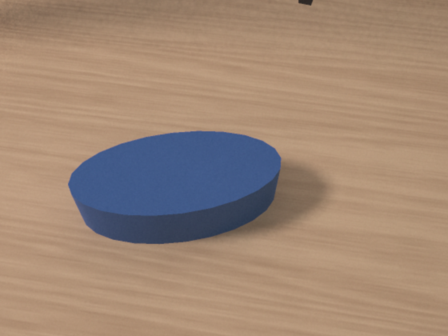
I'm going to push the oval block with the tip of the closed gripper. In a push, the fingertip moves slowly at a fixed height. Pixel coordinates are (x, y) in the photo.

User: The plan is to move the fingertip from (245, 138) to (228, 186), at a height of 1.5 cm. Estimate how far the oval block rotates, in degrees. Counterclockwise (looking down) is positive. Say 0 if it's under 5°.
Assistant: -21
